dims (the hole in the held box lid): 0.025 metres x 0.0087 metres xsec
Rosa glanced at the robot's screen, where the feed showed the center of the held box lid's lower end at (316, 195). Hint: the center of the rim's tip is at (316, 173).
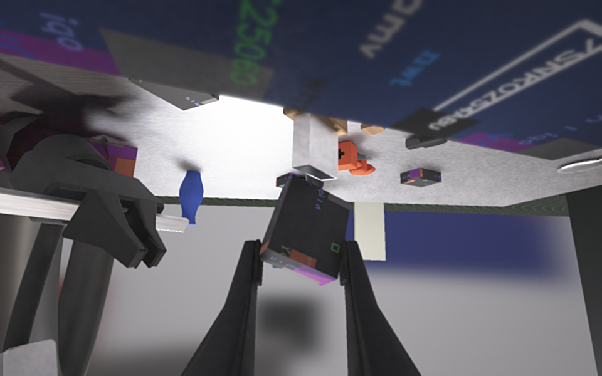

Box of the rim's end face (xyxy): [291, 164, 337, 180]
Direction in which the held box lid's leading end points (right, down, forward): [0.24, -0.77, 0.59]
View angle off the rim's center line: 74°
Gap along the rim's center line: 8.0 mm
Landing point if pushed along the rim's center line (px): (316, 177)
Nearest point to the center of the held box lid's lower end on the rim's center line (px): (315, 191)
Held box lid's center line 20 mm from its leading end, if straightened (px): (315, 240)
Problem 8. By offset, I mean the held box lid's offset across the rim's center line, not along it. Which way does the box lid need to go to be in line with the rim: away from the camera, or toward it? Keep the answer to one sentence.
It needs to go toward the camera.
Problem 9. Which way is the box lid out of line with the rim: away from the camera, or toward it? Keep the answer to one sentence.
It is out of line away from the camera.
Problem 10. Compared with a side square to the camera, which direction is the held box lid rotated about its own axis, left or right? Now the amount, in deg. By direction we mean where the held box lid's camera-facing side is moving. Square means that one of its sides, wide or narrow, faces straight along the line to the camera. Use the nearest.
19° right
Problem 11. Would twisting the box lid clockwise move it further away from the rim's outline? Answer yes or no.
No
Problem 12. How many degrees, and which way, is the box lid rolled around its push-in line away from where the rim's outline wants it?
34° counterclockwise.
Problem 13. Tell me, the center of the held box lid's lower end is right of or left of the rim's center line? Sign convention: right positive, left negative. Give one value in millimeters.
0.1
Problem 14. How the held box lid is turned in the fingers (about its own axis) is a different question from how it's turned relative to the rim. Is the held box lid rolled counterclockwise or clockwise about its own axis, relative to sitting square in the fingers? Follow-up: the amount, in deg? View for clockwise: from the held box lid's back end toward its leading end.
26° clockwise
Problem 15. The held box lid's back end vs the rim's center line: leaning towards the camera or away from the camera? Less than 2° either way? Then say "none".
Towards
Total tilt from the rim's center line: 27°
